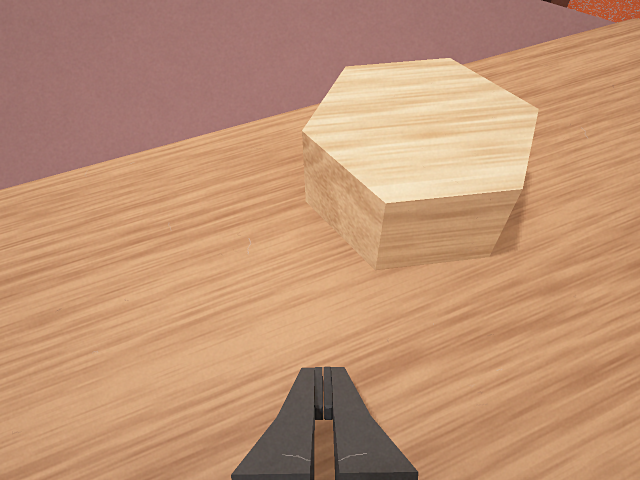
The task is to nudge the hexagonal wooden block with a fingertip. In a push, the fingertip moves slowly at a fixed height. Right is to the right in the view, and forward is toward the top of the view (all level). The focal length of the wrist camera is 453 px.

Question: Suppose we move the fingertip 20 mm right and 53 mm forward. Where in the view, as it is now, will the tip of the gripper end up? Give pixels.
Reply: (381, 223)

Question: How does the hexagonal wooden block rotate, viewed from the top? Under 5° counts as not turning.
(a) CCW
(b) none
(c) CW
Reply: b

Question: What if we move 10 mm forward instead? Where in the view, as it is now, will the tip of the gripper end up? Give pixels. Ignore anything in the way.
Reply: (322, 338)

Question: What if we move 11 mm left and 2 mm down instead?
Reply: (284, 375)
